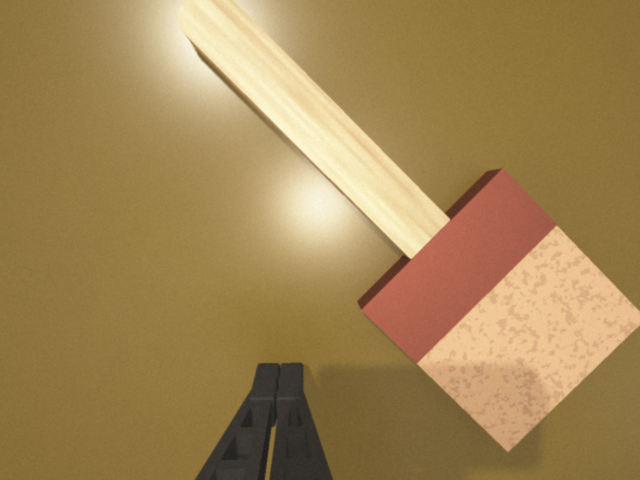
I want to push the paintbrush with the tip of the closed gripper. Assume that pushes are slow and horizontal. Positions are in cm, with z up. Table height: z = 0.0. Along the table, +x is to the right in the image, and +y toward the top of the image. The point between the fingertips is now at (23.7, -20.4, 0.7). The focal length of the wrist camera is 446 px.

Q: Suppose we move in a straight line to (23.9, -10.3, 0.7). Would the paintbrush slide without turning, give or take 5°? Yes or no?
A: No
